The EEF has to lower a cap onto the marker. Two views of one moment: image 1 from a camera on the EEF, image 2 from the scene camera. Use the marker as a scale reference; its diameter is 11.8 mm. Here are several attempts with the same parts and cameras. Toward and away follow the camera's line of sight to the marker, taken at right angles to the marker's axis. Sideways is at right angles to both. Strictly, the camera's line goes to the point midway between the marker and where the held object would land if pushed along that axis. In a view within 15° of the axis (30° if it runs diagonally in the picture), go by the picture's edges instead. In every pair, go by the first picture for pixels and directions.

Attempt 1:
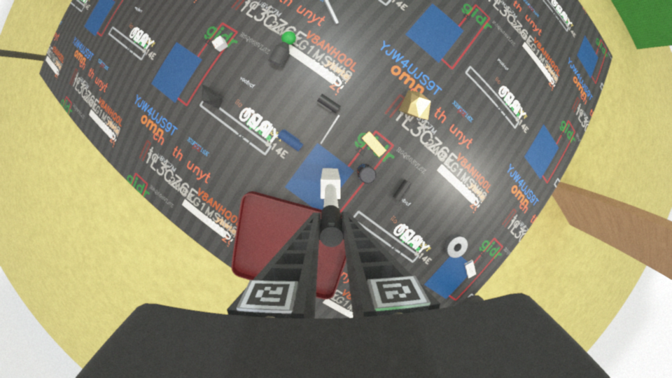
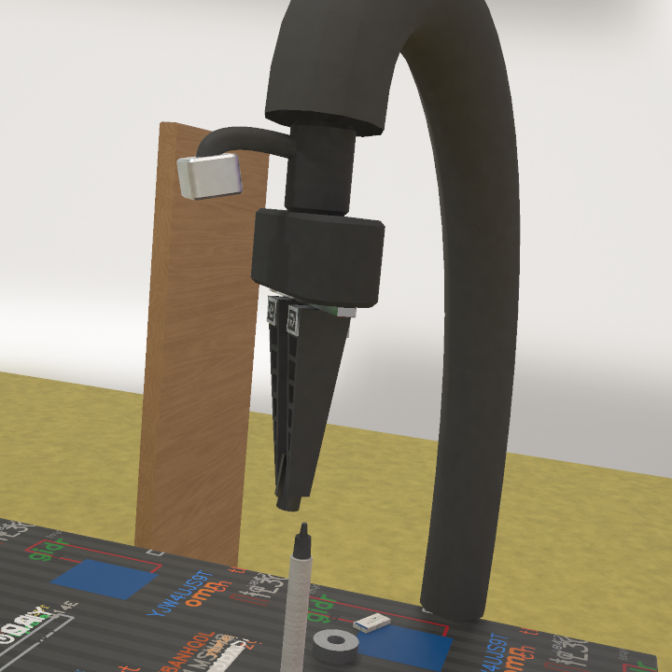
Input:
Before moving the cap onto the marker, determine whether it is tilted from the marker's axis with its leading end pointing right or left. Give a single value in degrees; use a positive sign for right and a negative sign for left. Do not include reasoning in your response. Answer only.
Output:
0

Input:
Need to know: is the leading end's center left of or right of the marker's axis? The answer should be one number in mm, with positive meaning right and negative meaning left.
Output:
0

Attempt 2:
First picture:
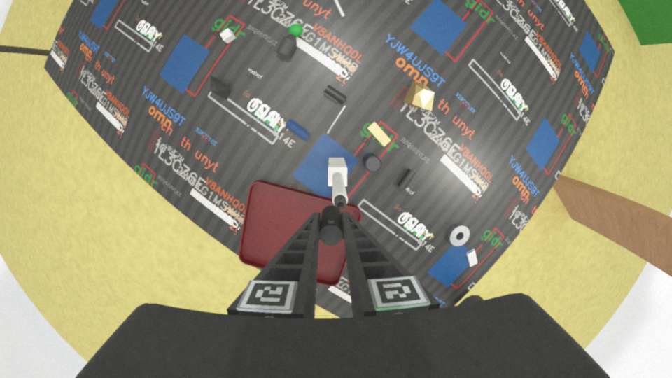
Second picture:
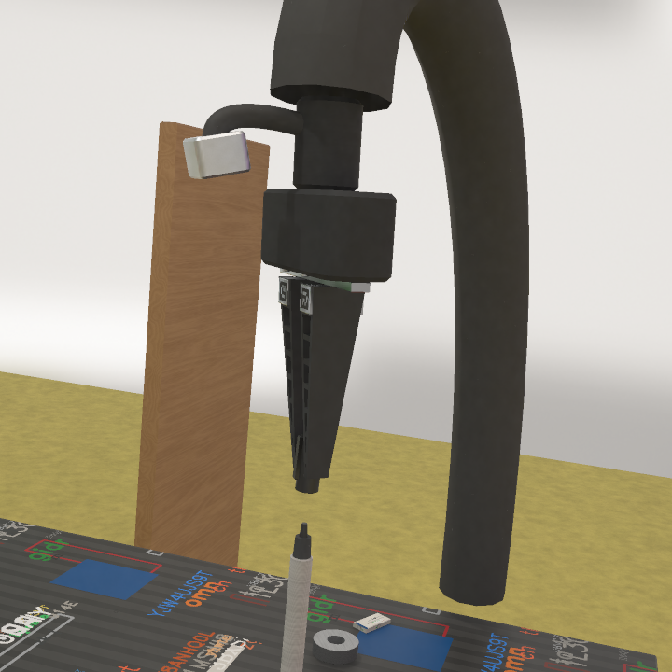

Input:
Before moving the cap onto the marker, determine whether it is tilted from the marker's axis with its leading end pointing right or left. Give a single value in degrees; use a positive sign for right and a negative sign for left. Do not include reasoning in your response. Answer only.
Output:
+1

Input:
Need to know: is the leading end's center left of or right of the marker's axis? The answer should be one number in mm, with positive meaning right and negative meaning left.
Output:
-8

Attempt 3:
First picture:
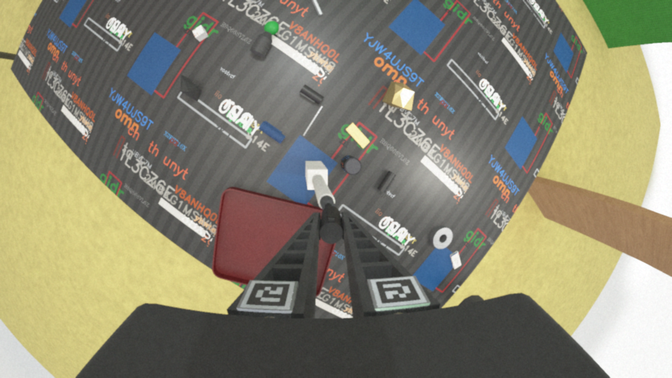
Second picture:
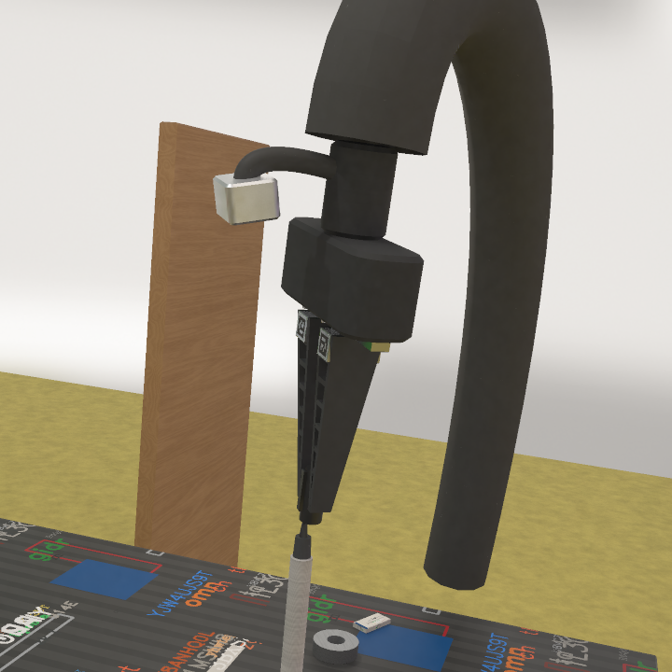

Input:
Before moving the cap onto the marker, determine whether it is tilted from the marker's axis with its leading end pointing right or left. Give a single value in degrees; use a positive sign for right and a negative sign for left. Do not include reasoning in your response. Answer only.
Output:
+6

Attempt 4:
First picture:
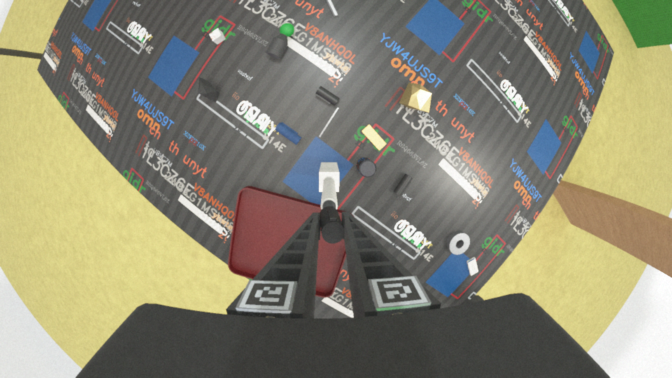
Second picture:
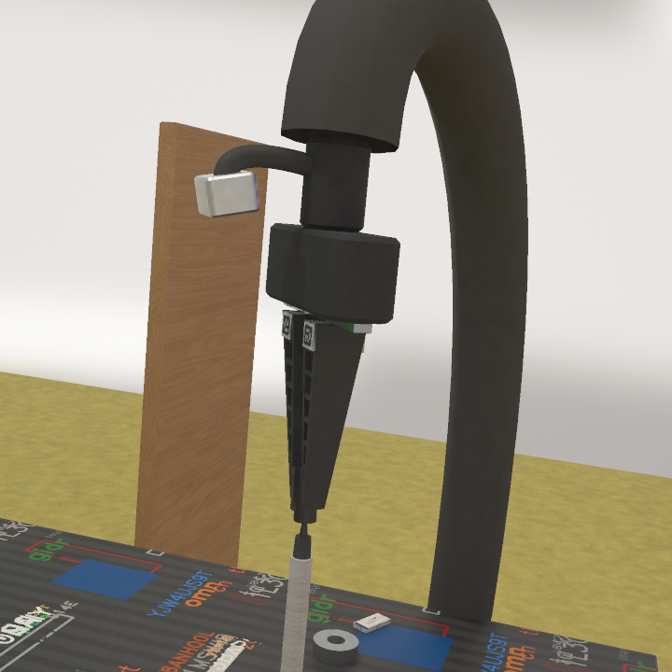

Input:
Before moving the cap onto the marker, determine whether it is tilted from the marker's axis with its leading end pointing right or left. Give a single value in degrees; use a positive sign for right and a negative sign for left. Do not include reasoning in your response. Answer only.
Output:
-4

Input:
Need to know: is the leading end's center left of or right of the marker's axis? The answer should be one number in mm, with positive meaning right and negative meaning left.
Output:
0
